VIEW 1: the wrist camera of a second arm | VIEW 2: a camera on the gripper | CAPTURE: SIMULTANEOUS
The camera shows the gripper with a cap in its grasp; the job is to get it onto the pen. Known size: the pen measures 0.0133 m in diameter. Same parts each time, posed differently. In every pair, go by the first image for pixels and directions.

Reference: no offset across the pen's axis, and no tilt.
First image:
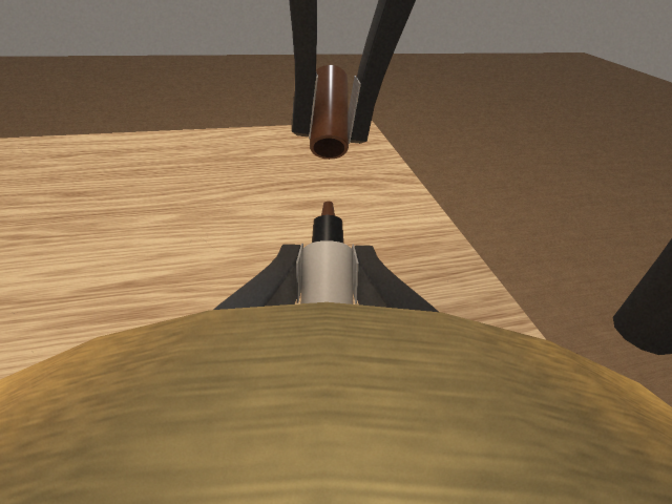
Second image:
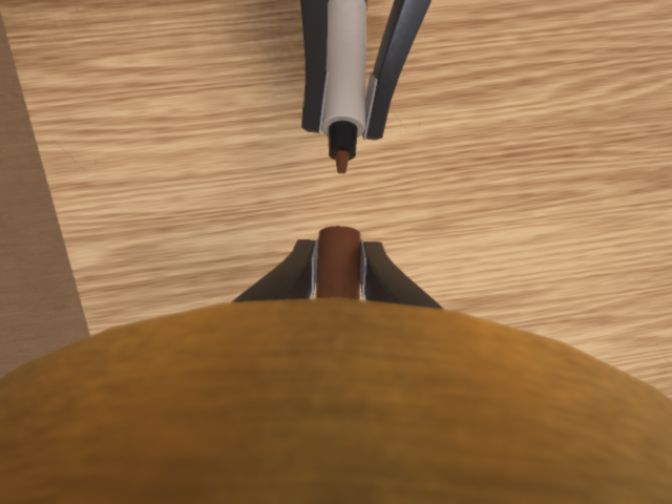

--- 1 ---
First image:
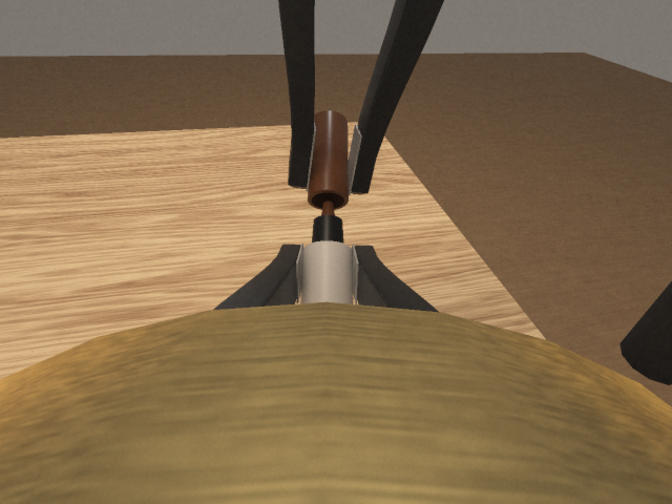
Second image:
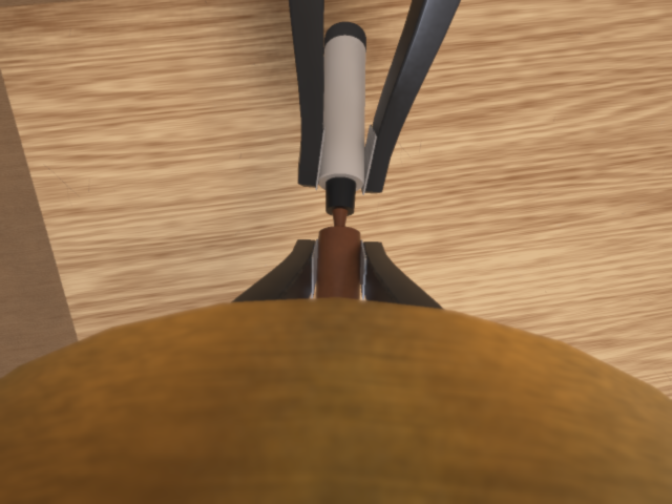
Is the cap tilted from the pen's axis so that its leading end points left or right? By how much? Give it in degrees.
0 degrees

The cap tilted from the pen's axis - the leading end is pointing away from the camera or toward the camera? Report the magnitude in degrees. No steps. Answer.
0 degrees

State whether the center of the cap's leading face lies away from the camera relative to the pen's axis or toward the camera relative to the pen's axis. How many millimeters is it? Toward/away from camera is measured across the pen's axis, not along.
Toward, 0.1 mm

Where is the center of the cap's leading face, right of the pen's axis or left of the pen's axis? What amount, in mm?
Left, 0.1 mm
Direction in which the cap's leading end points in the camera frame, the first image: [0.00, 0.93, -0.37]
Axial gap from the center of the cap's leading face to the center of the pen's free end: 1.1 mm

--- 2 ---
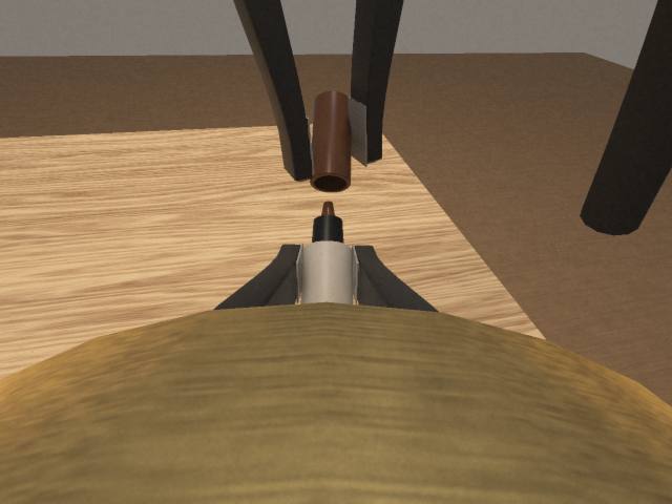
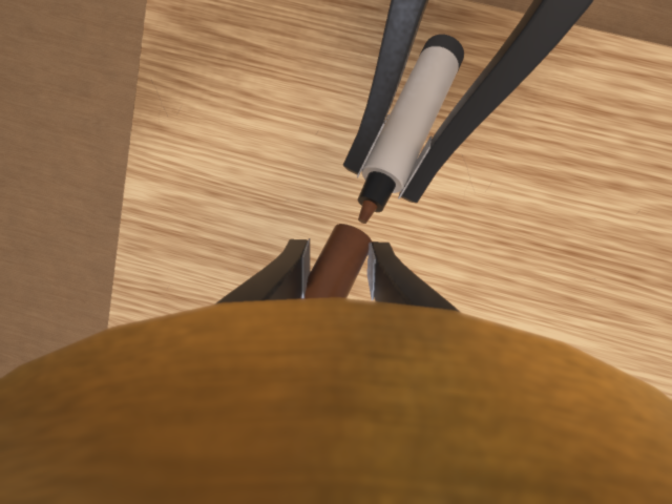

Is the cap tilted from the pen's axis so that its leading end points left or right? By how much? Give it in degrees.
Left, 1 degree

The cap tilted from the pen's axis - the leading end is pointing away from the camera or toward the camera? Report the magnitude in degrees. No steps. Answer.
Away, 4 degrees

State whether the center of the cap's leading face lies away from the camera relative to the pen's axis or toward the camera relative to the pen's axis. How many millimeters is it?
Toward, 2.3 mm

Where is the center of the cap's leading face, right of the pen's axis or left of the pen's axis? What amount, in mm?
Right, 0.8 mm
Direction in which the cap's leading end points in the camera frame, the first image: [-0.02, 0.95, -0.31]
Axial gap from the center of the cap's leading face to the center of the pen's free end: 8.1 mm

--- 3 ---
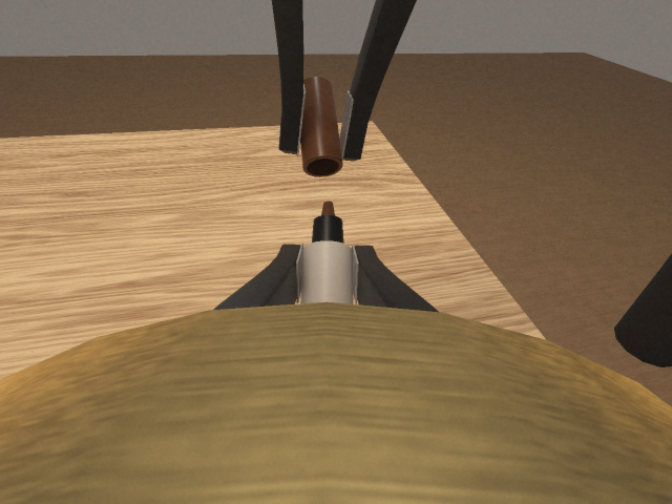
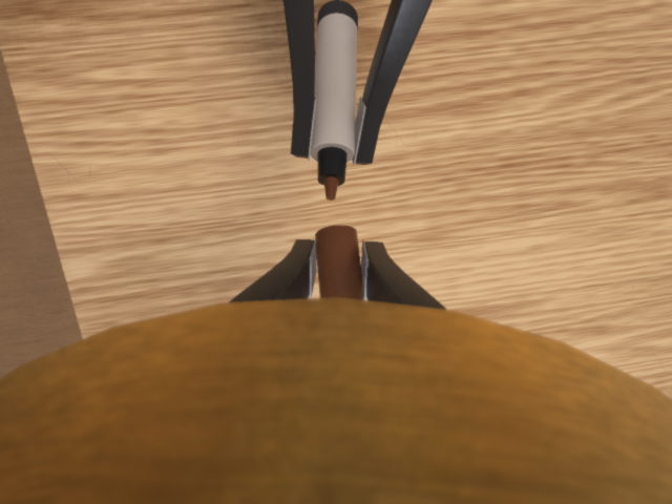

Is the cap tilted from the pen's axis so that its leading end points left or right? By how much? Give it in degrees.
Right, 6 degrees

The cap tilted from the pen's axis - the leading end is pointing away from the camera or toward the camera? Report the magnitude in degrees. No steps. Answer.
Away, 4 degrees

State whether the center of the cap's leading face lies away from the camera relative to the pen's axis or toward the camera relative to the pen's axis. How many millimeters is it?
Toward, 2.2 mm

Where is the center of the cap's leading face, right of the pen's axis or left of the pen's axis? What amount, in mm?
Left, 2.5 mm
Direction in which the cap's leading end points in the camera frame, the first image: [0.11, 0.95, -0.31]
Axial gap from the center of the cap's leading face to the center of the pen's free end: 16.3 mm

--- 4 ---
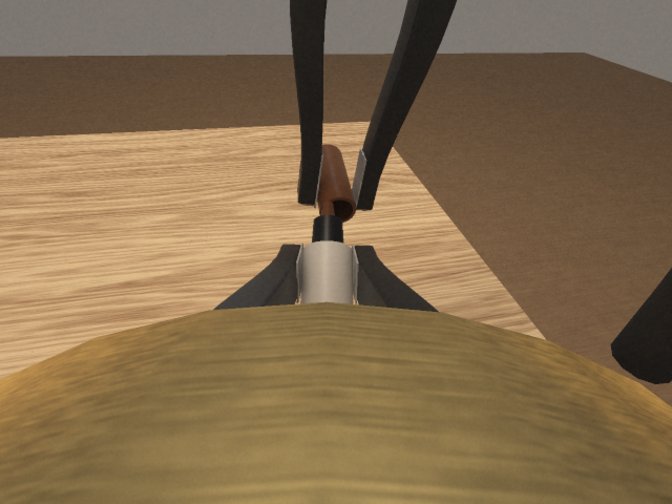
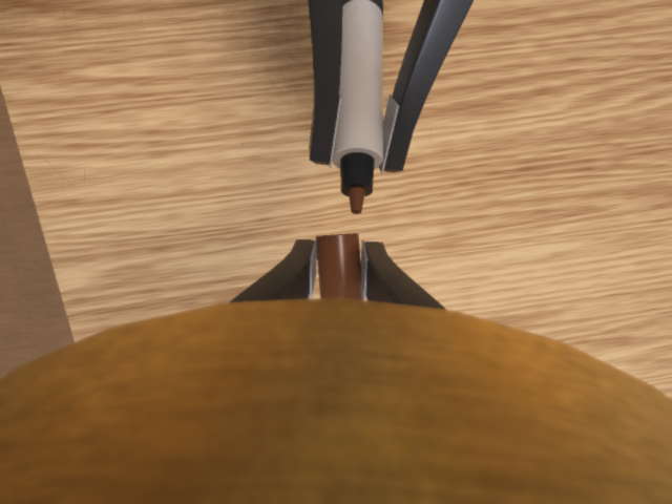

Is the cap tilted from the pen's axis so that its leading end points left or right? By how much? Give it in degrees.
Right, 9 degrees

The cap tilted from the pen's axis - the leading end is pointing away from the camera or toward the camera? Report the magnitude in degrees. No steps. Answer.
Toward, 18 degrees

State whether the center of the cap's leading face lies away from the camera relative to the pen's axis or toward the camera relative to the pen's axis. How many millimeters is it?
Away, 14.9 mm

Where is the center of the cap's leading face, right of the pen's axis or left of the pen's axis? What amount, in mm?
Right, 4.3 mm
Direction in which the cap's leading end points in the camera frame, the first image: [0.16, 0.76, -0.63]
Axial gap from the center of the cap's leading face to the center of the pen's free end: 4.2 mm
